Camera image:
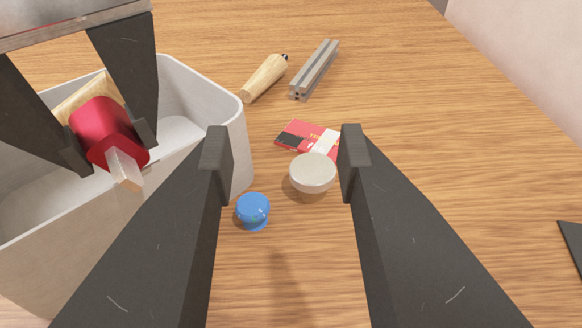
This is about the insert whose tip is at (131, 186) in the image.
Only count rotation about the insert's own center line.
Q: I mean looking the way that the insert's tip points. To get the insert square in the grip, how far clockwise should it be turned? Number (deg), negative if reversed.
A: -19

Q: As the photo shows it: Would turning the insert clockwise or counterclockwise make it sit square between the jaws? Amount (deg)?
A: 19 deg clockwise

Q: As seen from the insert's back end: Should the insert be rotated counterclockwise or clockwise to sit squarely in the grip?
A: counterclockwise

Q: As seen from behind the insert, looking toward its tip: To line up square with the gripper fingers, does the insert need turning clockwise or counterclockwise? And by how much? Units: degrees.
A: 19 deg counterclockwise
